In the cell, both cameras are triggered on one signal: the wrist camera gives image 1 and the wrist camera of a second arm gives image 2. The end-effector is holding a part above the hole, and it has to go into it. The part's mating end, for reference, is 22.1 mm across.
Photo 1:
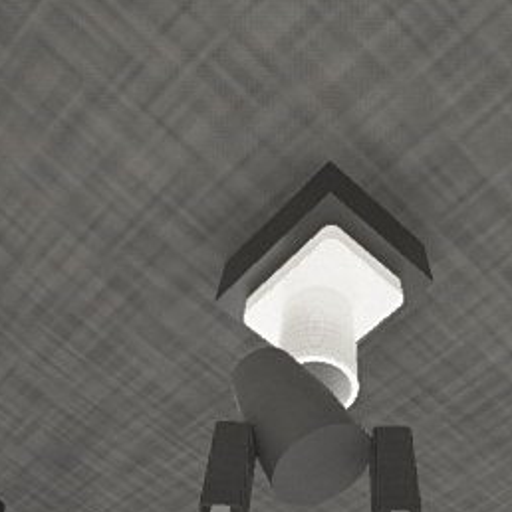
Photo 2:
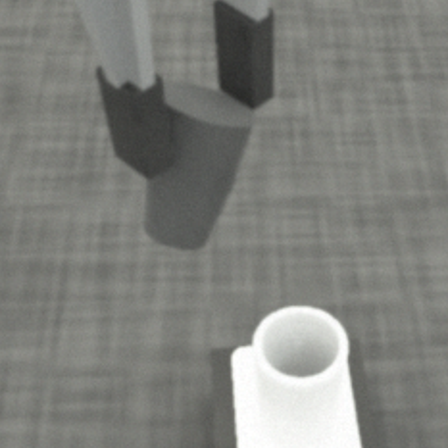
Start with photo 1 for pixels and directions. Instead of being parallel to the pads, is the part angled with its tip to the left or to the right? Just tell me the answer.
left
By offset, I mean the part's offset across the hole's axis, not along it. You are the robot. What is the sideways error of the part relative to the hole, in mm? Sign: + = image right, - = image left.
-14.8 mm
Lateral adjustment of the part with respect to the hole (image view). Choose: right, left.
Right
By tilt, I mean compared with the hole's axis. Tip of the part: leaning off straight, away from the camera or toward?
Away
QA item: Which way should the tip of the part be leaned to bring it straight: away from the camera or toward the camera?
The tip should be leaned 4° toward the camera.
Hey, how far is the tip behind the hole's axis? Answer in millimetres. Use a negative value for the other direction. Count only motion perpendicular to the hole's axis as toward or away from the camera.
-31.7
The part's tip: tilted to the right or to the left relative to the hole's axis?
left
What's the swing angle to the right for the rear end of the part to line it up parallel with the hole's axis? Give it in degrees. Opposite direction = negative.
-26
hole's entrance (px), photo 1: [315, 388]
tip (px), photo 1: [263, 375]
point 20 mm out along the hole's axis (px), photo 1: [314, 433]
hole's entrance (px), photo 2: [300, 344]
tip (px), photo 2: [175, 232]
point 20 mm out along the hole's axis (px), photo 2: [302, 302]
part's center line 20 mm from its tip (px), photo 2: [193, 160]
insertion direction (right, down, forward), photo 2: [-0.06, 0.54, 0.84]
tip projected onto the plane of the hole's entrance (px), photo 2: [187, 307]
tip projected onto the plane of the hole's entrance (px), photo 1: [272, 303]
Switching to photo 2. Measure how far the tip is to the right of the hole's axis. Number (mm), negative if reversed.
-31.7
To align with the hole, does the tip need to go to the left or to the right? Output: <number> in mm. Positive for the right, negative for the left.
+31.7
